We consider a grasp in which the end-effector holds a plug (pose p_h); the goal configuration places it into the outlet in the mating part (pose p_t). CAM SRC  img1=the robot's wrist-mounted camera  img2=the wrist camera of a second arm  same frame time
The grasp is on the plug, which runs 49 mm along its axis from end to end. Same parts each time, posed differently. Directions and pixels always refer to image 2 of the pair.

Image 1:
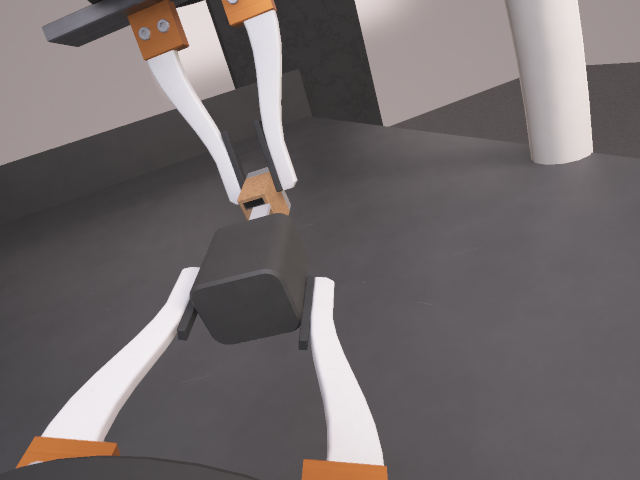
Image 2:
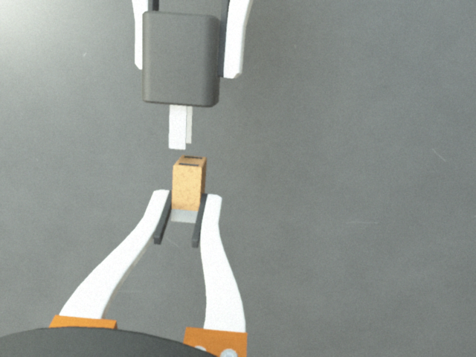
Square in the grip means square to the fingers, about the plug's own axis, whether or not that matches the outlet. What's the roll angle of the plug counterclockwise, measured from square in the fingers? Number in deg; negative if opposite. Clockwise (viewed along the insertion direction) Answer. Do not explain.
21
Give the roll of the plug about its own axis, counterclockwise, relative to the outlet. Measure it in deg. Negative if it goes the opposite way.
-2
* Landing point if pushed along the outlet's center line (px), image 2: (180, 160)
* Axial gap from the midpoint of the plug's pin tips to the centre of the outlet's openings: 6.2 mm

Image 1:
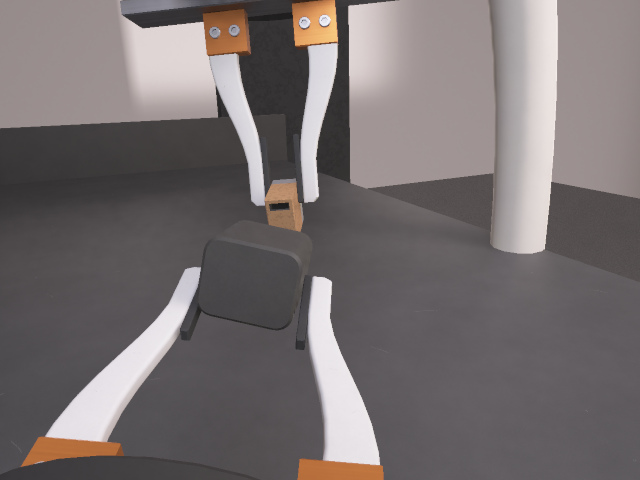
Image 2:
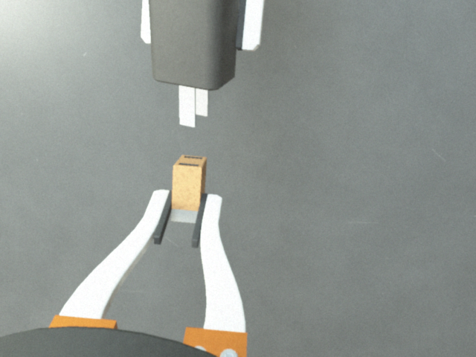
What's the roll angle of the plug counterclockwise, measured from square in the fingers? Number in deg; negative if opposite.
-7
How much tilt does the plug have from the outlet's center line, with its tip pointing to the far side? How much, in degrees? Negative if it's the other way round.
15
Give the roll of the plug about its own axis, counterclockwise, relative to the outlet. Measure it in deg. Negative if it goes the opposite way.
-16
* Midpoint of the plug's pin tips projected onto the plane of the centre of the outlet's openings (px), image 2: (192, 158)
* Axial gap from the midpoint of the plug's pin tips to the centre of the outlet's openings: 16.5 mm

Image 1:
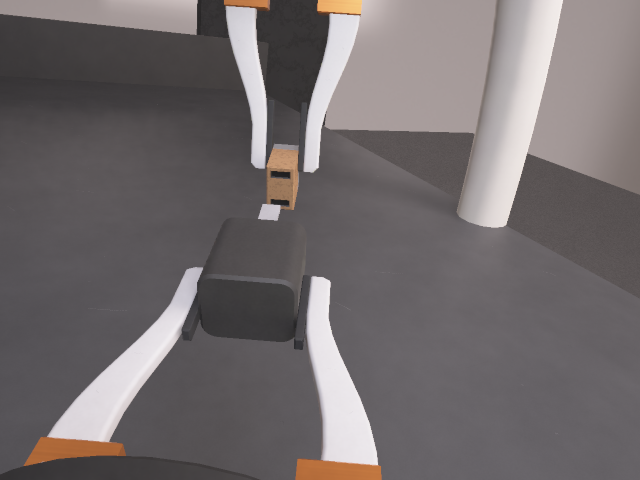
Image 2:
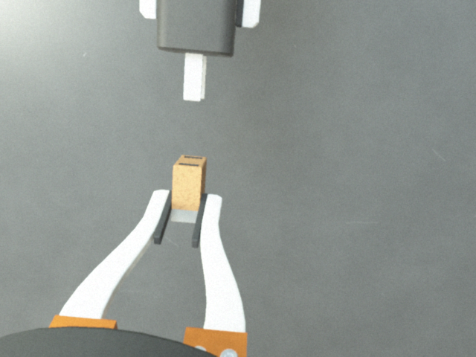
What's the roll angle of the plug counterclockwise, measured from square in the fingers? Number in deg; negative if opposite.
0
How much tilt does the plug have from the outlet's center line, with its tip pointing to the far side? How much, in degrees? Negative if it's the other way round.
0
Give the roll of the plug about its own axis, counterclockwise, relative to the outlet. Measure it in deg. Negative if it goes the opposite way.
0
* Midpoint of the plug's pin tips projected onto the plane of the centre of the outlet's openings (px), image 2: (191, 160)
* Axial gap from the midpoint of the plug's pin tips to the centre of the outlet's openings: 25.2 mm
